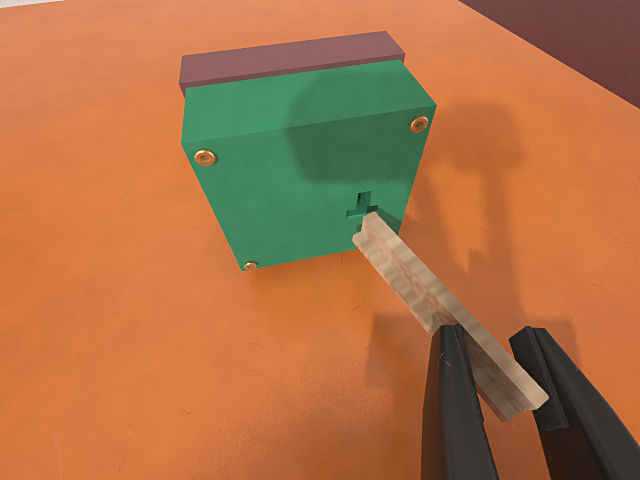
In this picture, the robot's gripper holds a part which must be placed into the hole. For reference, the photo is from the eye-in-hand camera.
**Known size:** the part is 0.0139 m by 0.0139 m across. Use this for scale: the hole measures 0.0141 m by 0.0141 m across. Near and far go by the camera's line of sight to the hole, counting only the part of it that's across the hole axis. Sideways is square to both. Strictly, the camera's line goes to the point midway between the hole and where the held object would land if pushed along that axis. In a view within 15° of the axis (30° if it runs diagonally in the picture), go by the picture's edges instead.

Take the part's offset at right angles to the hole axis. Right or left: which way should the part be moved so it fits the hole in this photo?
right

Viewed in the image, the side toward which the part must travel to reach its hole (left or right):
Right

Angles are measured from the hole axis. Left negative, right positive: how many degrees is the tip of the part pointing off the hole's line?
-18°

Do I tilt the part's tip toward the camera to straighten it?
No.
